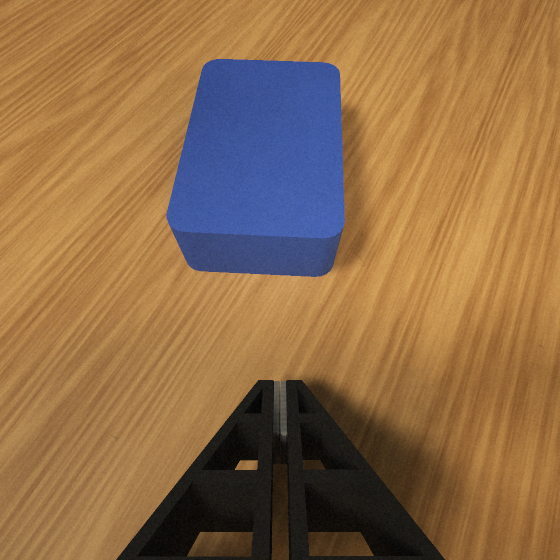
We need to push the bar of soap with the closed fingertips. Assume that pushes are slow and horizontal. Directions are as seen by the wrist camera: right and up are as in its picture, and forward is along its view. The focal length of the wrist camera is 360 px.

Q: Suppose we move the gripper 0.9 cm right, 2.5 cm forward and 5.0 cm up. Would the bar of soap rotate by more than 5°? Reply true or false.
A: true
